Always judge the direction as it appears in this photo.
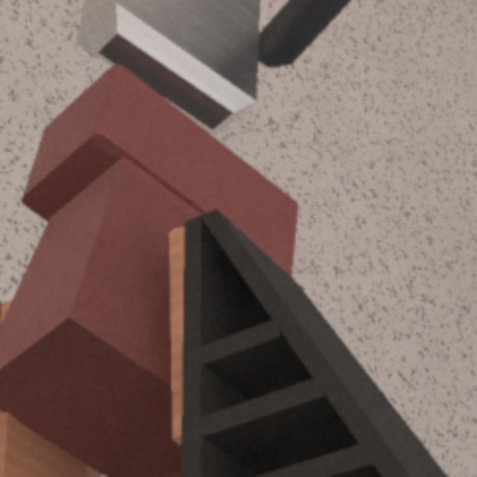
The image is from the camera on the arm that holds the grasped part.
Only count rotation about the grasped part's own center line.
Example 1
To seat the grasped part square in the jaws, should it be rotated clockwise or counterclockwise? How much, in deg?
clockwise, 15°

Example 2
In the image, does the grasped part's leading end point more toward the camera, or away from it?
away

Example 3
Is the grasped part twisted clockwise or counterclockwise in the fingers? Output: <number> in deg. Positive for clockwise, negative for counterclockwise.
-15
